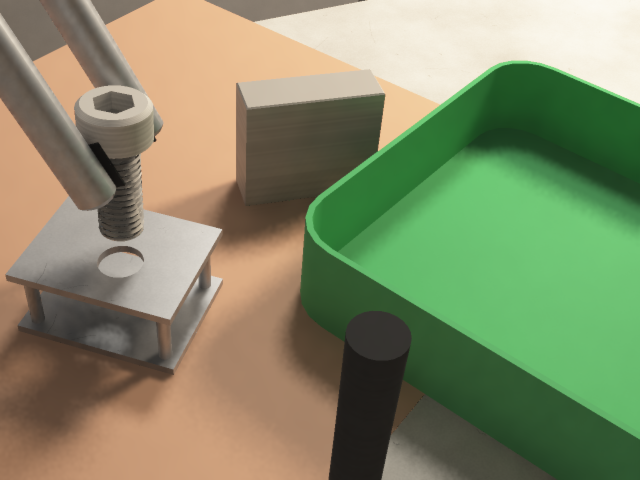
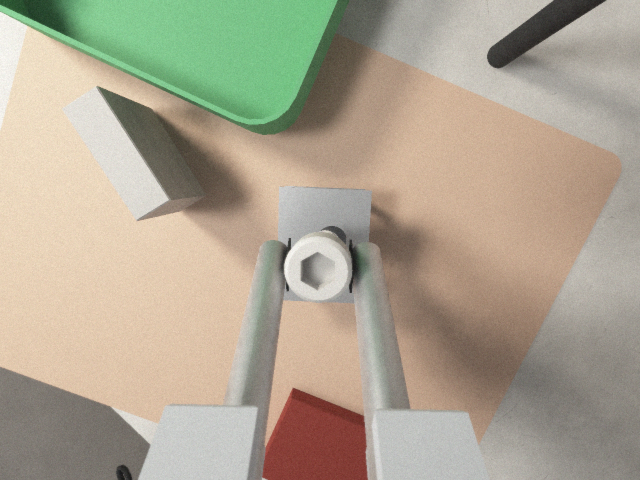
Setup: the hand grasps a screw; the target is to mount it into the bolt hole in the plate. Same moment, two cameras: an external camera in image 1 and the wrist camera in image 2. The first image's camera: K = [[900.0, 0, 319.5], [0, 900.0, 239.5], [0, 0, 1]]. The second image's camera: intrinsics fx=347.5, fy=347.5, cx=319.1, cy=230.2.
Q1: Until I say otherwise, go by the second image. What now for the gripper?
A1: Tilt the screw's tail end 4.0° to the right, pivoting on its tip. Move the screw 3.3 mm to the right. Then guide it straight in.
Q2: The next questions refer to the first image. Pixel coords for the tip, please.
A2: [121, 228]
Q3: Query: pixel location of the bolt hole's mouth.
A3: [120, 261]
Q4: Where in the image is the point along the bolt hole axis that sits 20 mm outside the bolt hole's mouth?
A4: [115, 220]
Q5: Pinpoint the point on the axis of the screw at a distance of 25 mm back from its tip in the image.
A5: [118, 170]
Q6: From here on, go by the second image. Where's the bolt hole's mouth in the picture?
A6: [331, 241]
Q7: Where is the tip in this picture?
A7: [325, 245]
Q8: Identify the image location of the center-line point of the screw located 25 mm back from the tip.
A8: [322, 255]
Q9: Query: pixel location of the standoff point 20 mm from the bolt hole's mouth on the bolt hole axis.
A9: [332, 248]
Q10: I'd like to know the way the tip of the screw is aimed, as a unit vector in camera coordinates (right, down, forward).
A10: [0.07, -0.14, 0.99]
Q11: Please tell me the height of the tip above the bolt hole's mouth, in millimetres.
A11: 13.2
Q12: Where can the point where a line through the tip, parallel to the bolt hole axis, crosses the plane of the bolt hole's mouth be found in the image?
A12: [325, 240]
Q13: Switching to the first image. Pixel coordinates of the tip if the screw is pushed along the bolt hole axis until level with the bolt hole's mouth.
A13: [124, 255]
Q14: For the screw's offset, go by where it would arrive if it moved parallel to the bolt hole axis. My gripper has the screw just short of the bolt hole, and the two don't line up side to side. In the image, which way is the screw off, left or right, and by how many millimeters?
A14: Right, 1.7 mm
